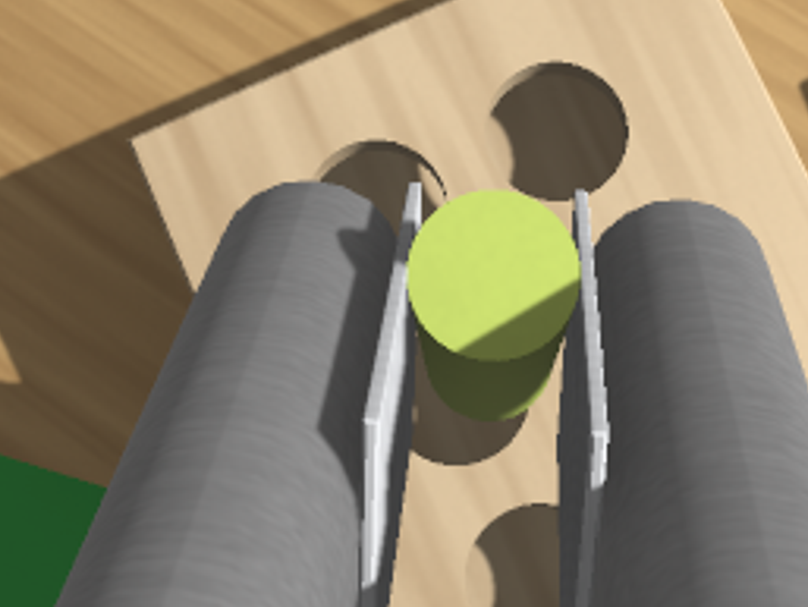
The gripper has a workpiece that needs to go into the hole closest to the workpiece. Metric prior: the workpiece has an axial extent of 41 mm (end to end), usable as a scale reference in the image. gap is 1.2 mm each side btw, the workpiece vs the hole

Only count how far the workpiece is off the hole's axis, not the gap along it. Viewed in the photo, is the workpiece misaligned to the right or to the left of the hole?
Right
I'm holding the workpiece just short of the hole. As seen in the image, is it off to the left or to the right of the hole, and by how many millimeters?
To the right, 2.8 mm
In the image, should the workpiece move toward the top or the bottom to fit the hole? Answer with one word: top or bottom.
bottom
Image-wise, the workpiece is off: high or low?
High
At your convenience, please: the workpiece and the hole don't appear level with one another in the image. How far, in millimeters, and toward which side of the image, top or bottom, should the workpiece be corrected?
Toward the bottom, 1.8 mm
